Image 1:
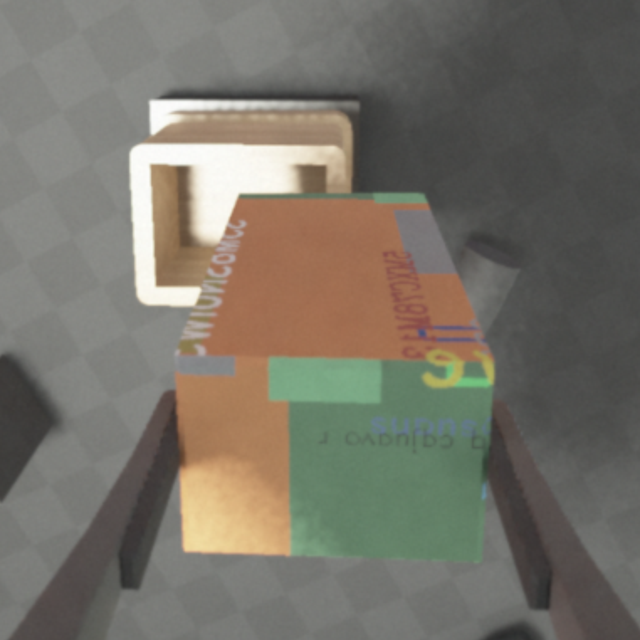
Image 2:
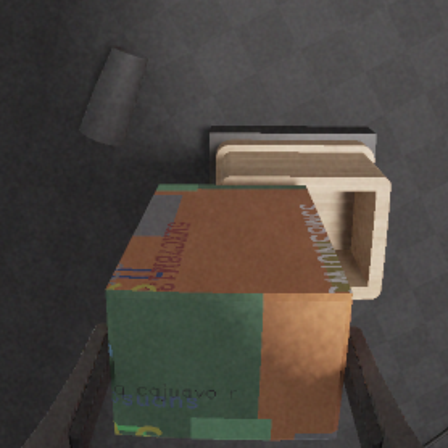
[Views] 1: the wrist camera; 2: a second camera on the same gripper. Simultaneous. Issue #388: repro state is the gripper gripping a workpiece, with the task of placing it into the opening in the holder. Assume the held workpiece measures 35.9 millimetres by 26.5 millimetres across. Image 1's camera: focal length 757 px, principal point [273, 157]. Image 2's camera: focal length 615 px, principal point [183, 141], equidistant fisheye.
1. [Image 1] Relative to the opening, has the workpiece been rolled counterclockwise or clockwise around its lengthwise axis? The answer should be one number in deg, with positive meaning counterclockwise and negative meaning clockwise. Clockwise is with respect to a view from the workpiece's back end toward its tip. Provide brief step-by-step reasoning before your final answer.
Across its tip, its midline runs from [244, 254] to [416, 256]
Matched to the opening, that would run from [244, 254] to [416, 256]
So it's rolled about 0°
Answer: 0
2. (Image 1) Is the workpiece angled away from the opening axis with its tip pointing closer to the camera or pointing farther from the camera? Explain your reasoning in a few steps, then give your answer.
If it were straight, the workpiece would be seen about 19° from end-on
It's seen about 22° from end-on
Its back end leans 22 - 19 = 3° farther from the camera, so its tip points closer to the camera
Answer: Closer
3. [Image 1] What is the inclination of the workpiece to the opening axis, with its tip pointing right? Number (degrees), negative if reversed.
-1
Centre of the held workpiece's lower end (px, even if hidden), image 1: [329, 255]
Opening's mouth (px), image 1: [238, 227]
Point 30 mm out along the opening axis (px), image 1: [216, 280]
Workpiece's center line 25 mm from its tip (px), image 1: [330, 310]
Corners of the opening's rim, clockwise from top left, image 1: [148, 163], [326, 164], [326, 290], [154, 287]
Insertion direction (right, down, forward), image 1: [0.08, -0.21, 0.97]
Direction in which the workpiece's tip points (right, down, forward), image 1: [0.07, -0.25, 0.97]
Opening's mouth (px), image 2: [304, 241]
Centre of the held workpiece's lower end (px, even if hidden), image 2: [231, 235]
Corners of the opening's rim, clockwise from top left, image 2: [235, 190], [376, 190], [368, 286], [233, 287]
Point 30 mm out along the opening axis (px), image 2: [319, 291]
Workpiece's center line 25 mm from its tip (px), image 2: [230, 273]
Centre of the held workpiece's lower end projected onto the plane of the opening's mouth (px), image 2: [232, 227]
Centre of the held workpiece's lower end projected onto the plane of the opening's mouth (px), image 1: [330, 245]
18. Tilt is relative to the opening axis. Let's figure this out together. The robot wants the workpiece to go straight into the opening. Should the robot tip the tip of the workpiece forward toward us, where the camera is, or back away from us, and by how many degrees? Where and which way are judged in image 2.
Forward toward us, 2 degrees.
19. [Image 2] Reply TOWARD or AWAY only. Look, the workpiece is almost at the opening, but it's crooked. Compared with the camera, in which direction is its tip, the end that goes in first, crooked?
AWAY
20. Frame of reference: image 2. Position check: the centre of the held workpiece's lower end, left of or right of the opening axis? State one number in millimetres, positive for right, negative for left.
-18.2
